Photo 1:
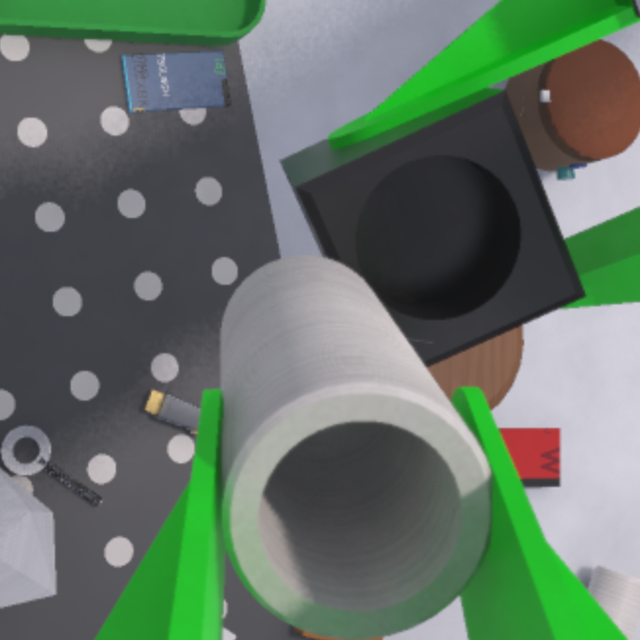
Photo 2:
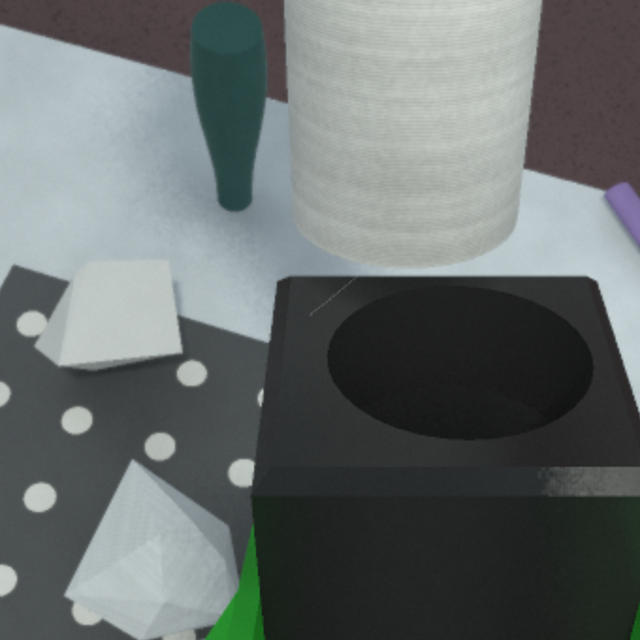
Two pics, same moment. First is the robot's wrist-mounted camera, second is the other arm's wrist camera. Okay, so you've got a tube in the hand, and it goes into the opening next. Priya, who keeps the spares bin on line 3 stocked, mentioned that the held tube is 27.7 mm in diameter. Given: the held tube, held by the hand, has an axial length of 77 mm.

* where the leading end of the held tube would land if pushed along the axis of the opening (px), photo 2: (404, 229)
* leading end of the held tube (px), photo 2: (404, 210)
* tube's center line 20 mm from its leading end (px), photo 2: (410, 46)
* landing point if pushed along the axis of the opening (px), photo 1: (302, 333)
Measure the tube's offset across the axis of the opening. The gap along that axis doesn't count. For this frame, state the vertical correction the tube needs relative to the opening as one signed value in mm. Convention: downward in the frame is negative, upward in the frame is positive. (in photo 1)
+16.0 mm
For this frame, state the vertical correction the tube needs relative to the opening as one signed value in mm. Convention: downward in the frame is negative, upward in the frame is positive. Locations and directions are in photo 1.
+16.0 mm
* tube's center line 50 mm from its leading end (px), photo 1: (333, 431)
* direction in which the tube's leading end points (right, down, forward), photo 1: [-0.03, -0.23, 0.97]
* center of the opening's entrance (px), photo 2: (459, 355)
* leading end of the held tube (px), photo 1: (303, 336)
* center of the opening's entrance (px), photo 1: (438, 239)
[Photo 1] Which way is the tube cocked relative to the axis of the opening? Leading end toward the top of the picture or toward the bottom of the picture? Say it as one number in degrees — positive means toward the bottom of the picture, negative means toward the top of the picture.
0
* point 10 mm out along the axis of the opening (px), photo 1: (450, 249)
